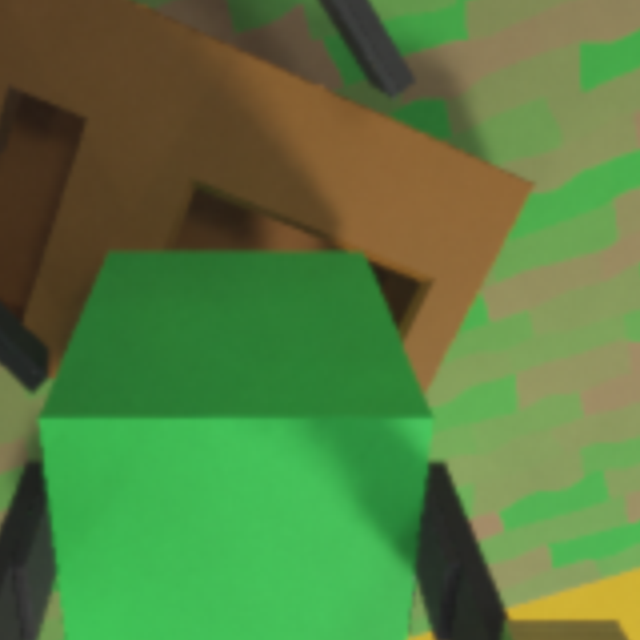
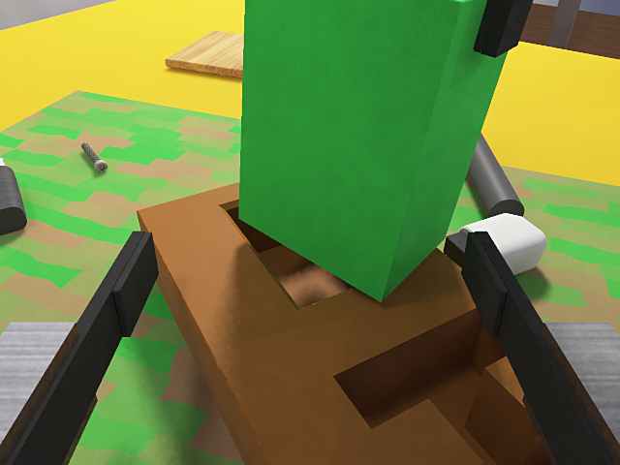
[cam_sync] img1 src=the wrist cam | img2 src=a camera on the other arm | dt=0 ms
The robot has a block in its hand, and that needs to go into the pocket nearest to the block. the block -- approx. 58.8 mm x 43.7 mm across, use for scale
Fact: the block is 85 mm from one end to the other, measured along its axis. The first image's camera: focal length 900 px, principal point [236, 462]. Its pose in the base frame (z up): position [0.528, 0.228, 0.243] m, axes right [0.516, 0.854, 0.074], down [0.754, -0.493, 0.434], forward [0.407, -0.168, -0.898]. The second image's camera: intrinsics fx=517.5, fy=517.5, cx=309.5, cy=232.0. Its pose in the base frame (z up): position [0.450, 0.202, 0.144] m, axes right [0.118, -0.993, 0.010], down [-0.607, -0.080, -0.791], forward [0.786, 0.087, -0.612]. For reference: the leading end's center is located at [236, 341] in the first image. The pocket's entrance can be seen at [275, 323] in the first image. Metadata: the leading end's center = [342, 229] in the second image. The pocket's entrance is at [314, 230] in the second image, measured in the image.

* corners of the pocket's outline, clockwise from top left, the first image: [195, 188], [424, 283], [346, 441], [129, 363]
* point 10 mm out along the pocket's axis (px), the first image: [280, 336]
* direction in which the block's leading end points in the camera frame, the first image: [0.00, -0.49, 0.87]
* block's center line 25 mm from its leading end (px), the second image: [353, 167]
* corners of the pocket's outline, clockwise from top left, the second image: [225, 206], [324, 176], [415, 258], [300, 304]
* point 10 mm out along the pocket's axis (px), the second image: [314, 208]
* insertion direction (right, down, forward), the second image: [-0.01, 0.79, 0.61]
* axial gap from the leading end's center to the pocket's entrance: 3.7 mm
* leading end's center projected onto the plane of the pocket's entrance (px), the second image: [342, 237]
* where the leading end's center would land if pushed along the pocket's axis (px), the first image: [234, 336]

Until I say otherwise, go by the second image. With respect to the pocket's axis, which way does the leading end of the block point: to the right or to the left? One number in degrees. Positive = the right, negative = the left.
-6

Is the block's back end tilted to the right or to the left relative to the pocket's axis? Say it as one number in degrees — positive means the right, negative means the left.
6

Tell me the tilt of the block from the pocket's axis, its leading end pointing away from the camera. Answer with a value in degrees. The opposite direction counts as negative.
0

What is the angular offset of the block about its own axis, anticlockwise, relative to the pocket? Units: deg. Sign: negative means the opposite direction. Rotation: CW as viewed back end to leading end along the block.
23

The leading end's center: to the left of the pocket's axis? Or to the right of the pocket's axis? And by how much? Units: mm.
right, 10.0 mm

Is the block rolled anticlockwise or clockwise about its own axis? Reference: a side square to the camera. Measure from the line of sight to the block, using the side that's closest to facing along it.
clockwise

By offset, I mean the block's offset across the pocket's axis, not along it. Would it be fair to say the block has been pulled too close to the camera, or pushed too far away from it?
pulled

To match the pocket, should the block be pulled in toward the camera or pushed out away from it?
Pushed out
